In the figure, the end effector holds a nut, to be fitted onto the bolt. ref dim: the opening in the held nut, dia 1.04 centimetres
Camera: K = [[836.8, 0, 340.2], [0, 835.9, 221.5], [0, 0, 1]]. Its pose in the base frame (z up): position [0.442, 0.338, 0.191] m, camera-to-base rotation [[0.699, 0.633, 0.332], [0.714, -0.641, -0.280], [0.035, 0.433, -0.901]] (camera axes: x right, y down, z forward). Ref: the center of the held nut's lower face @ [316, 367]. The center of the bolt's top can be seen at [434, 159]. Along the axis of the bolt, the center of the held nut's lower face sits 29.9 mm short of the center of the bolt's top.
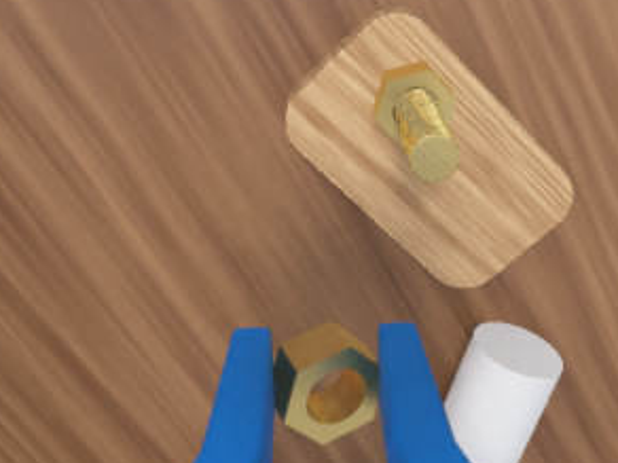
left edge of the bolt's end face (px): [409, 163]
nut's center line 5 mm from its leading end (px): [328, 384]
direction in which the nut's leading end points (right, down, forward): [-0.40, -0.40, 0.82]
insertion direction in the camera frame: [-0.04, -0.43, 0.90]
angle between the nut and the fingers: 21°
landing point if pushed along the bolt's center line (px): [315, 279]
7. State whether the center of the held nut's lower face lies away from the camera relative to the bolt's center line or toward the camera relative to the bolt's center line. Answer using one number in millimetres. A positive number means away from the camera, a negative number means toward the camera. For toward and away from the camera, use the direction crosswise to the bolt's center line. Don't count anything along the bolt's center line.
21.3
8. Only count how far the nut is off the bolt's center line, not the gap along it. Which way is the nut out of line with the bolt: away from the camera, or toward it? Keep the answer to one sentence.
It is out of line away from the camera.
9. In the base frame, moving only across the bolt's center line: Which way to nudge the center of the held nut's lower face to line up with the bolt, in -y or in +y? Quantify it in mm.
+y, 33.8 mm
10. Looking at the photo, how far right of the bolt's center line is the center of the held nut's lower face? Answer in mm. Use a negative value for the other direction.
-26.4
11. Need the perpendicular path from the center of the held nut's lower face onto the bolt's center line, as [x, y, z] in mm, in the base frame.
[-2.3, 33.8, 0.0]
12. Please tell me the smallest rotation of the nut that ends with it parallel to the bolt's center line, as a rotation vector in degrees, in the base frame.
[15, -15, 0]
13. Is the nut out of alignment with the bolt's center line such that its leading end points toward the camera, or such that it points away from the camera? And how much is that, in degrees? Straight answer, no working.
toward, 4°
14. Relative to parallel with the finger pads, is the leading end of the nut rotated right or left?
left
